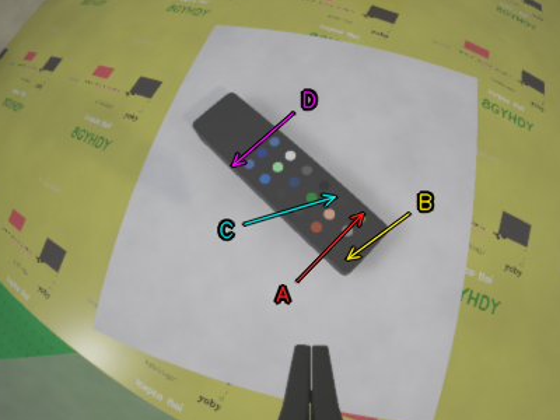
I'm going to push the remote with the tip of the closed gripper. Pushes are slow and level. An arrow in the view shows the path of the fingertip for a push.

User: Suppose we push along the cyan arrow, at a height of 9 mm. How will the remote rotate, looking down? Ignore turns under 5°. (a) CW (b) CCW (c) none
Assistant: b
